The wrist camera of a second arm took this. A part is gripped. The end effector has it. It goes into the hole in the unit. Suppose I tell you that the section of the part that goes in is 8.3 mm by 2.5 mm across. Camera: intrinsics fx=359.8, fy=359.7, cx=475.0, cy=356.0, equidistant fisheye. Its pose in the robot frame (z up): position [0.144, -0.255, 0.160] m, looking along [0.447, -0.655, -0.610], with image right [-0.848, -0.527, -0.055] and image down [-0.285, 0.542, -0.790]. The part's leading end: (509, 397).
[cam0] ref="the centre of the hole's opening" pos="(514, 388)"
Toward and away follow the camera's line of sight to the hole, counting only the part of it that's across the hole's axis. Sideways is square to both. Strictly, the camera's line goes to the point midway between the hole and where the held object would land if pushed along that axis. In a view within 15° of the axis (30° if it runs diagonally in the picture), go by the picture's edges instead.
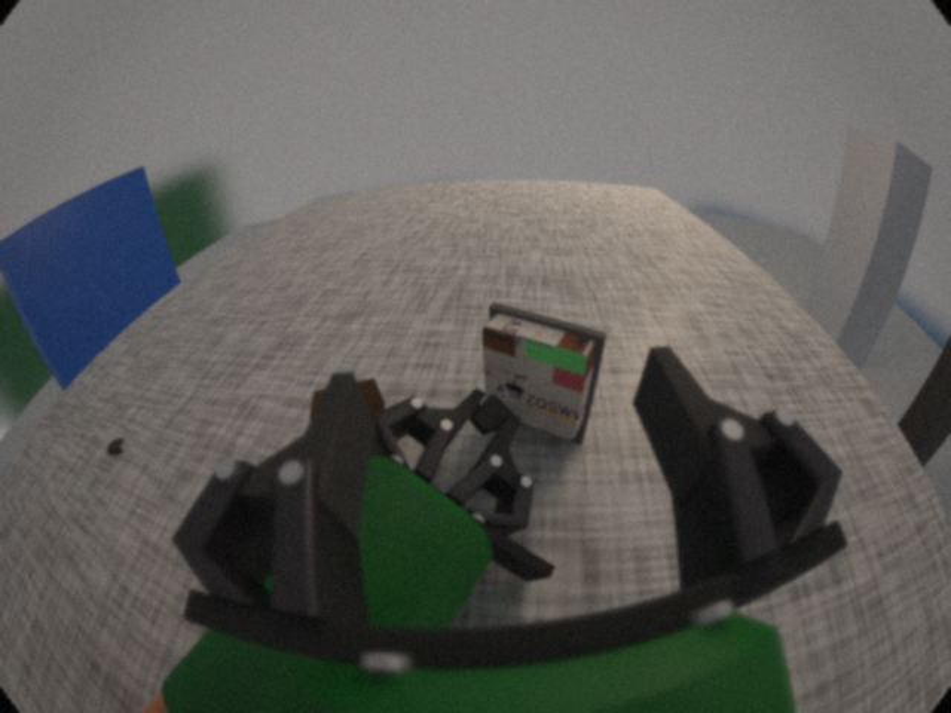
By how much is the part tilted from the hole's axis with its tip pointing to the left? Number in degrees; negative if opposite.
-8

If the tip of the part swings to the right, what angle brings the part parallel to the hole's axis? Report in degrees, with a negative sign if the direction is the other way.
-8

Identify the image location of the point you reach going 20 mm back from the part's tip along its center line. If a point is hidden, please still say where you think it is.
(483, 421)

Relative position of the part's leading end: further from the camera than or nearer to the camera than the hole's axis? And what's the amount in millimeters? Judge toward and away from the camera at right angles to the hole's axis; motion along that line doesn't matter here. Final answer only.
Further, 1 mm

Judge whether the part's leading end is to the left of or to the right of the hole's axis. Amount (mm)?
Right, 1 mm

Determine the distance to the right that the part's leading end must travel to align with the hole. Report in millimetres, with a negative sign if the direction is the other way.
-1

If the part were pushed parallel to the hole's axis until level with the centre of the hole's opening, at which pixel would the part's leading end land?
(514, 390)

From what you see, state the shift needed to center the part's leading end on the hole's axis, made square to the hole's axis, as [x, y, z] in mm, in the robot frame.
[0.1, 0.0, 1.5]

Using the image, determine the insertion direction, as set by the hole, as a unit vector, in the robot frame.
[0.00, -1.00, 0.00]

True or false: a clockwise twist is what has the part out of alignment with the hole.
True

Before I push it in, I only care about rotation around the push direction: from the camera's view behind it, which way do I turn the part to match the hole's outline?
Counterclockwise

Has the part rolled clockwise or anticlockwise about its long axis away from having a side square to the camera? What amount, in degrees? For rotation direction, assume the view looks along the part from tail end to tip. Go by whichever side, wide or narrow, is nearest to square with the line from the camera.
Can't tell exactly from this view: probably between 12° clockwise and 20° anticlockwise. A closer look or another angle would help.

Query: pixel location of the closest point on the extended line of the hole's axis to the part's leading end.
(509, 394)

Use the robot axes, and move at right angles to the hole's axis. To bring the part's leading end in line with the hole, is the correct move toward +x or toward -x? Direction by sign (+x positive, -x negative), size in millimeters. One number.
0

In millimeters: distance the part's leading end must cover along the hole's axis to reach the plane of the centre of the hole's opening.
6 mm

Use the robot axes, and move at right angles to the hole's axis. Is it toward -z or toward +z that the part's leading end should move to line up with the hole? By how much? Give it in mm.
+z, 2 mm

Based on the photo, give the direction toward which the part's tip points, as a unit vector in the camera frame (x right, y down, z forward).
[0.65, -0.49, 0.58]

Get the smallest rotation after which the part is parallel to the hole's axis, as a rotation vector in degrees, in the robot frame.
[0, 0, 9]
